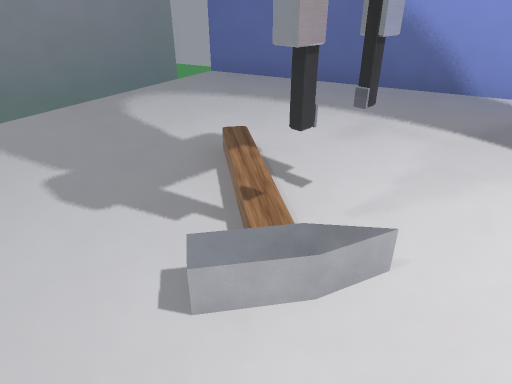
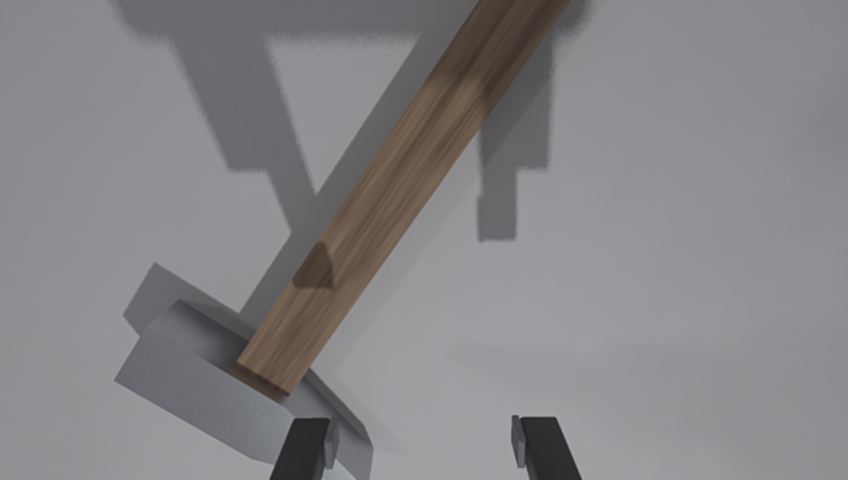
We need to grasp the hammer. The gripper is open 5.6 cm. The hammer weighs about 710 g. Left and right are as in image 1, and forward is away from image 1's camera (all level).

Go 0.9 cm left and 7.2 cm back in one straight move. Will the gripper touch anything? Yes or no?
No
